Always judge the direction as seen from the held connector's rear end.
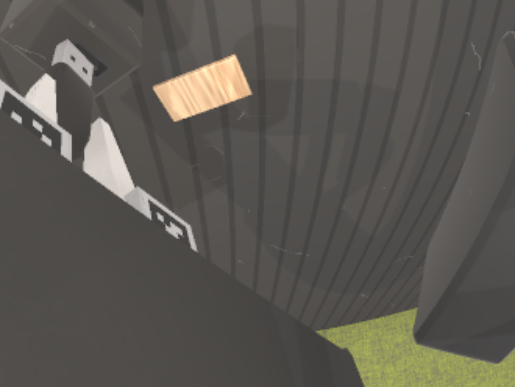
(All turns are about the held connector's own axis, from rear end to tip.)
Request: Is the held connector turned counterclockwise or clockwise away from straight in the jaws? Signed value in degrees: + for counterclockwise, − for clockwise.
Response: -8
